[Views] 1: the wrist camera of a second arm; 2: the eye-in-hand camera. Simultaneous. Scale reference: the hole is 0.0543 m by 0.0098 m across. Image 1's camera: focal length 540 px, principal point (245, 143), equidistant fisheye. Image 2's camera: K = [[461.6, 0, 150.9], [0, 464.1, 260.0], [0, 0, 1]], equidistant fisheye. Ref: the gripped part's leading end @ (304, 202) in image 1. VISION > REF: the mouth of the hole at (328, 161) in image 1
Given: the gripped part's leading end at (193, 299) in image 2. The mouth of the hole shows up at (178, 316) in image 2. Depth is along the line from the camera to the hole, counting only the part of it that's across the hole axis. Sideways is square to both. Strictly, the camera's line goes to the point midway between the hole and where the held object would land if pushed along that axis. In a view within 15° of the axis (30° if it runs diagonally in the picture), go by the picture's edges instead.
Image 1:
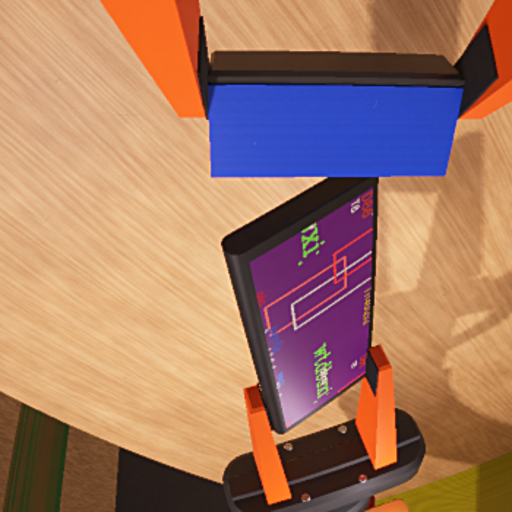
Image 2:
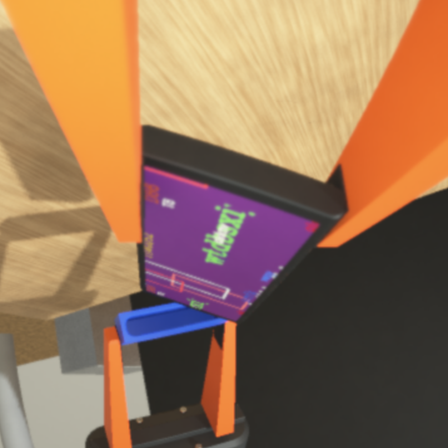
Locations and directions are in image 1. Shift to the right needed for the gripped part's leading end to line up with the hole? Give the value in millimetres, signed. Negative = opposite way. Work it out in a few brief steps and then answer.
Tip at (304, 202), hole at (328, 161)
Gap along the axis ≈ 16.8 mm
Pushed straight in, it lands at (308, 151)
Its miss has a component of 21.0 px to the left
Scale that way ≈ 3.84 px/mm
Offset = 21.0 / 3.84 = 5.5 mm
Answer: 5.5

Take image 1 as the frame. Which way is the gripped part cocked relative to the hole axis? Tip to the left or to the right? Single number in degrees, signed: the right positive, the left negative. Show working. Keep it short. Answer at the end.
Tip at (304, 202)
50 mm back along its center line: (314, 306)
If it were straight, that would be at (294, 320)
The difference has a component of 18.3 px to the right
At about 2.92 px/mm, that's 18.3 / 2.92 = 6.3 mm
Its tail end leans asin(6.3 / 50) = 7° that way, so its tip points to the left
Answer: -7

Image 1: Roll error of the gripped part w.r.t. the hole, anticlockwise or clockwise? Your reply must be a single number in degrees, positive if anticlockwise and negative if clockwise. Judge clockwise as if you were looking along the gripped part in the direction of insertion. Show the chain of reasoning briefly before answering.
Across its tip, its midline runs from (226, 247) to (372, 161)
Matched to the hole, that would run from (212, 212) to (395, 190)
So it's rolled about 32° clockwise
Answer: -32

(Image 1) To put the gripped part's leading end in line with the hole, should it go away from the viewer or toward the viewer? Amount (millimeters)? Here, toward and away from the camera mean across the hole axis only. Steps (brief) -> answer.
Image 1: tip at (304, 202), hole at (328, 161)
Image 2: tip at (193, 299), hole at (178, 316)
Let g be the gap along the axis, d the offset away from image 1's camera, and s the offset to the right in image 1
s ≈ -5.5 mm
In image 1 it looks 12.1 mm out along the axis: 0.85 g - 0.52 d - 0.01 s = 12.1
In image 2 it looks -3.6 mm across the axis (down is positive): -0.99 d - 0.14 s = -3.6
Solving: g = 16.9 mm, d = 4.4 mm
Answer: Toward, 4.4 mm

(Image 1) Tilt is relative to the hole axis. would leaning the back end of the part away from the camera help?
no

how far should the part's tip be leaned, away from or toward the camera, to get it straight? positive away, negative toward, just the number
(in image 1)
+8°

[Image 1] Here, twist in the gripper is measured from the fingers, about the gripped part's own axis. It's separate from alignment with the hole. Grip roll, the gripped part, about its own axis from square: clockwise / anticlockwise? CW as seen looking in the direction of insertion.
Clockwise

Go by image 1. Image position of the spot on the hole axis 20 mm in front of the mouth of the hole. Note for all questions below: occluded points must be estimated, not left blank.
(322, 222)

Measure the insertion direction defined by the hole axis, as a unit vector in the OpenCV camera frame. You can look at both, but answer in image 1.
[0.00, -0.87, -0.50]

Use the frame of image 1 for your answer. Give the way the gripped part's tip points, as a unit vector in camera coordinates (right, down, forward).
[-0.14, -0.79, -0.59]

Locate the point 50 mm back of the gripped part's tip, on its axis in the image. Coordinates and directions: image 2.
(204, 267)

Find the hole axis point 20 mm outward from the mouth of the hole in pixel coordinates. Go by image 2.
(187, 311)

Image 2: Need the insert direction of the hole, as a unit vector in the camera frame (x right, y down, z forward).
[-0.17, 0.24, 0.96]

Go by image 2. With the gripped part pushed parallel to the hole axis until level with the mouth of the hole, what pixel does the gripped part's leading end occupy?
(184, 305)
